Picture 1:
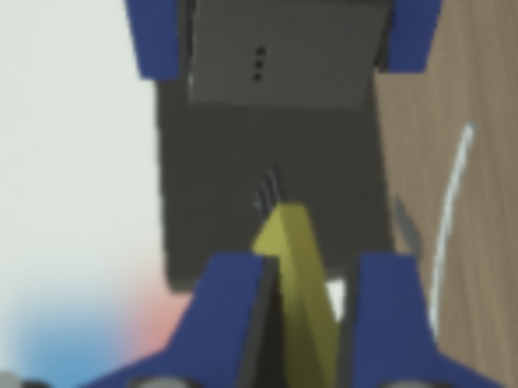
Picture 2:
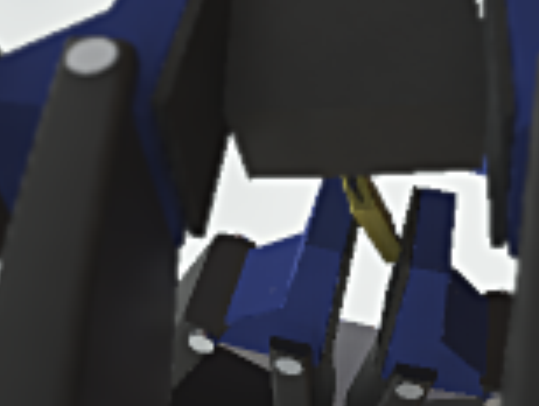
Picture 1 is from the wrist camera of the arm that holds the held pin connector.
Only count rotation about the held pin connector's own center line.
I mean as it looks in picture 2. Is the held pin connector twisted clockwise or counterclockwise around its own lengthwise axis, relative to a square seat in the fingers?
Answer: Counterclockwise
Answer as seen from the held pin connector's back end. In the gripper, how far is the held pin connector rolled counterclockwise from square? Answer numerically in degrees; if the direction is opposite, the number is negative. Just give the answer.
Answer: -27.6
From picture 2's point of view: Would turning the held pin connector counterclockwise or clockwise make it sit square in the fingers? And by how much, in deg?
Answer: Clockwise, 27.6 deg
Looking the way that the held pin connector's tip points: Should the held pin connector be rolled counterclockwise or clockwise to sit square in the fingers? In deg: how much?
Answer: Counterclockwise, 27.6 deg
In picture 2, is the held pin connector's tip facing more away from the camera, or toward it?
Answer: Toward
